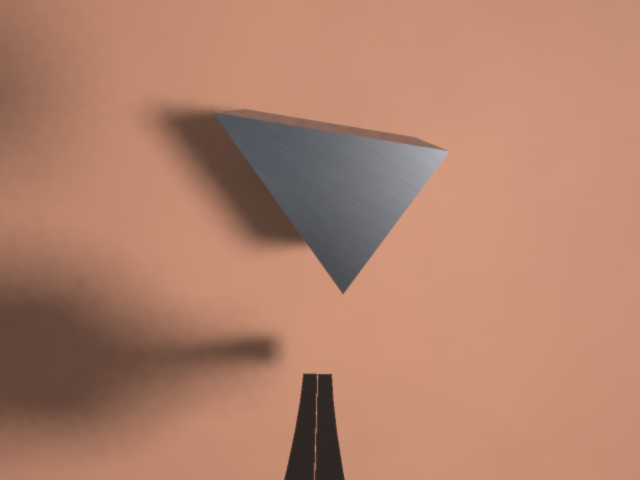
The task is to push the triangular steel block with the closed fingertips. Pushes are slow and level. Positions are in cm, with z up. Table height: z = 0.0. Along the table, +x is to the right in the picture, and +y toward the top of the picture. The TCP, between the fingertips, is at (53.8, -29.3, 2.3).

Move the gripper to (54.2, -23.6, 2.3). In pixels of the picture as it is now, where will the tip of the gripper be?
(332, 225)

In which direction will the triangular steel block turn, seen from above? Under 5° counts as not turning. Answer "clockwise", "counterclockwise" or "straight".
counterclockwise

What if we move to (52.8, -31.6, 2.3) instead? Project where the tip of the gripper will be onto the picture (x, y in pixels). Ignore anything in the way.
(291, 438)
